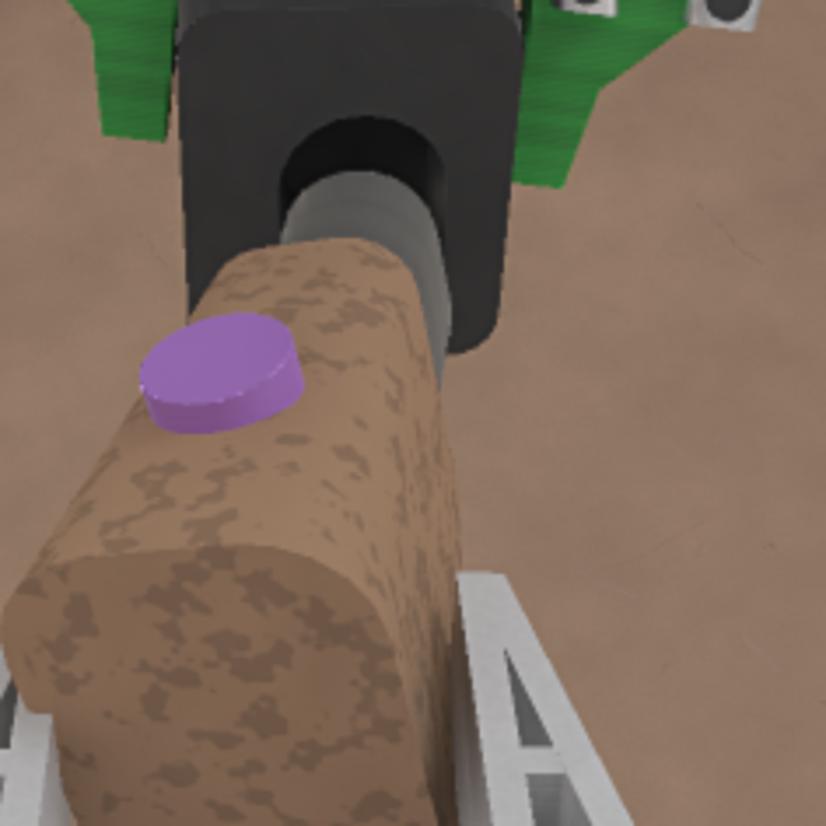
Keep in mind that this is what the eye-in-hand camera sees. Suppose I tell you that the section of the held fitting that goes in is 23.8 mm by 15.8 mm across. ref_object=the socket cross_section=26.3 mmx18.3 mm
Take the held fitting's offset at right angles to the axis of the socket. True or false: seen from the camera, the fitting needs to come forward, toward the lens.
False
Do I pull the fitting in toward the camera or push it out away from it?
Push it out away from the camera, 2.4 mm.
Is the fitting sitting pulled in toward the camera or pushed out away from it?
Pulled in toward the camera, 2.4 mm.
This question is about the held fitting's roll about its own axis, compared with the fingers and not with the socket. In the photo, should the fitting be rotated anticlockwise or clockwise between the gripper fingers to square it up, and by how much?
It should be rotated 13° clockwise between the fingers.
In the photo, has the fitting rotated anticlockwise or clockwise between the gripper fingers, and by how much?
It has rotated 13° anticlockwise between the fingers.
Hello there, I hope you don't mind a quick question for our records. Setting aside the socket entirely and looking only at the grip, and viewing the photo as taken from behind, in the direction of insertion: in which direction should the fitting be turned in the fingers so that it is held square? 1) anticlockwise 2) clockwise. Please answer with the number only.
2
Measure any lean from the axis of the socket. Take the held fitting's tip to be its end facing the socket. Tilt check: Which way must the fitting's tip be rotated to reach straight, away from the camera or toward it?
The tip must be rotated 3° toward the camera.
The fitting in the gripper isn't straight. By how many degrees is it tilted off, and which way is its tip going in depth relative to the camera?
3°, tip away from the camera
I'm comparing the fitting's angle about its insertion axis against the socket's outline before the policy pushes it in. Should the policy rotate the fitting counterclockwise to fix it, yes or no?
No.
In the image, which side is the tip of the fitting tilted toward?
Right
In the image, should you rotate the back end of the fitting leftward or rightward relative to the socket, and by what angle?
Rightward, 9°
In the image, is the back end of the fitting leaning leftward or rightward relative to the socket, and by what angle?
Leftward, 9°
